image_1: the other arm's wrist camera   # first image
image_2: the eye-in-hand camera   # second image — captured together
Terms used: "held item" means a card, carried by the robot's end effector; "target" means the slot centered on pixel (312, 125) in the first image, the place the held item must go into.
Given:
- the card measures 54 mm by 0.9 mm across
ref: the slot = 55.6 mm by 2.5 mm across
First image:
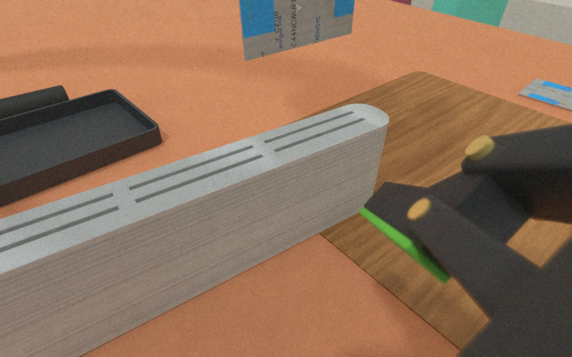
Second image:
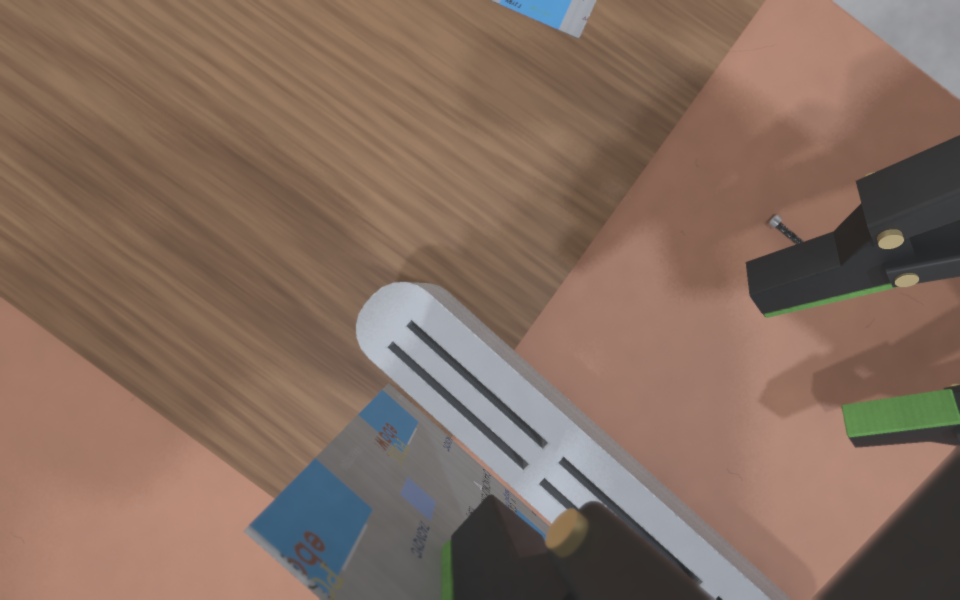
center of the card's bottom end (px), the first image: (301, 46)
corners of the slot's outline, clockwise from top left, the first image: (263, 140), (351, 110), (355, 112), (266, 142)
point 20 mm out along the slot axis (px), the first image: (314, 87)
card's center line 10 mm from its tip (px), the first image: (302, 20)
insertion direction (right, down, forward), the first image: [-0.01, 0.78, 0.63]
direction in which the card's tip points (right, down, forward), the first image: [0.02, 0.77, 0.64]
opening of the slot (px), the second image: (457, 405)
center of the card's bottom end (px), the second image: (472, 459)
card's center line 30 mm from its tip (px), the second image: (466, 505)
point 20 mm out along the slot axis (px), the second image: (451, 419)
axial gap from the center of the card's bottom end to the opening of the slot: 41.0 mm
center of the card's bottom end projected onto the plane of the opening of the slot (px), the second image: (481, 423)
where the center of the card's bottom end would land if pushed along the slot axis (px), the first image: (298, 130)
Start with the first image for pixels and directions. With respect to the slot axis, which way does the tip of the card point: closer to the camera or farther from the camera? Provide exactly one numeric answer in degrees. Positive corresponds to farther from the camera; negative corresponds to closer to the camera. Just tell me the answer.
1
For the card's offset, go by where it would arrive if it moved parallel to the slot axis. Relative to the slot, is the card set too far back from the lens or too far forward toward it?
Too far forward toward the lens, 6.0 mm.
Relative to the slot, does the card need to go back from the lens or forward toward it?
Back from the lens, 6.0 mm.
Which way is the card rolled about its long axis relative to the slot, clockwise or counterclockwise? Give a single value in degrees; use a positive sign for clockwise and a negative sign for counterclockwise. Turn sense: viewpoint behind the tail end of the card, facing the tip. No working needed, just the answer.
0
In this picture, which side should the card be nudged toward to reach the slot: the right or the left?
It should be nudged toward the right.
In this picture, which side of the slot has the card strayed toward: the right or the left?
It has strayed toward the left.
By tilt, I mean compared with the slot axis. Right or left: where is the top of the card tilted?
left
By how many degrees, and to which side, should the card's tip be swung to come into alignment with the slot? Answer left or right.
2 degrees, left
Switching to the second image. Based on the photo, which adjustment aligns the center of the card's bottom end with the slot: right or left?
left
